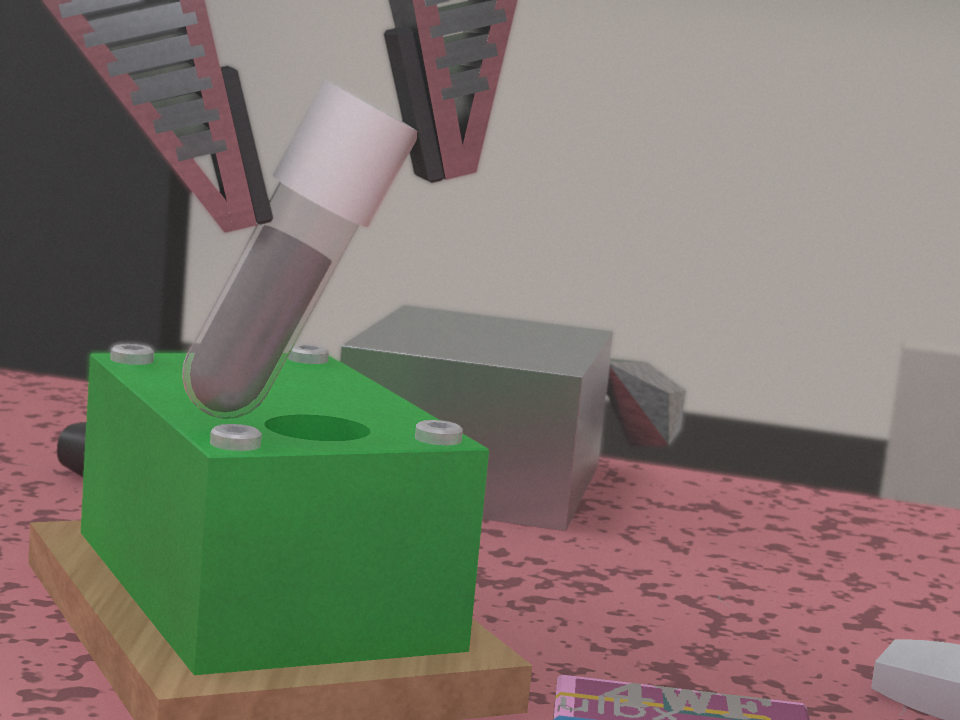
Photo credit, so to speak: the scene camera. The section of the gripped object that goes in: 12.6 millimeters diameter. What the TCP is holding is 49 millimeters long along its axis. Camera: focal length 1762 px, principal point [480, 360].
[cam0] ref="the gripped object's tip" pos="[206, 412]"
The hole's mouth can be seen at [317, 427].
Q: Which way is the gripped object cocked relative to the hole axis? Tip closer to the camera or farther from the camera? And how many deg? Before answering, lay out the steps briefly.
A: If it were straight, the gripped object would be seen about 76° from end-on
It's seen about 78° from end-on
Its upper end leans 78 - 76 = 2° farther from the camera, so its tip points closer to the camera
=> closer, 2°
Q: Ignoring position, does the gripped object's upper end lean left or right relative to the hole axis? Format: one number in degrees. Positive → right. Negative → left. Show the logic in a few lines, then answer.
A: Tip at [206, 412]
30 mm back along its center line: [308, 224]
If it were straight, that would be at [221, 199]
The difference has a component of 88.6 px right
At about 7.33 px/mm, that's 88.6 / 7.33 = 12.1 mm
Its upper end leans asin(12.1 / 30) = 24° that way, so its tip points left
=> 24
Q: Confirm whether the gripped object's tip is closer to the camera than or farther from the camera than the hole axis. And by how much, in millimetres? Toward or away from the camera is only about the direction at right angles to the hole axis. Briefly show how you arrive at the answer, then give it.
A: Tip at [206, 412], hole at [317, 427]
Gap along the axis ≈ 2.1 mm
Pushed straight in, it lands at [206, 426]
Its miss has a component of 6.4 px closer to the camera
Scale that way ≈ 1.7 px/mm
Offset = 6.4 / 1.7 = 3.8 mm
=> closer, 3.8 mm
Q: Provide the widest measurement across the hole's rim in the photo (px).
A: 106 px
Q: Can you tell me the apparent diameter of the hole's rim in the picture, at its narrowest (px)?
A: 25 px
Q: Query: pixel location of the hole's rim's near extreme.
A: [318, 440]
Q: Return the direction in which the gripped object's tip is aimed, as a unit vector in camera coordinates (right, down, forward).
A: [-0.48, 0.87, 0.11]
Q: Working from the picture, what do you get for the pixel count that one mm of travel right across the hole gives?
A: 7.0
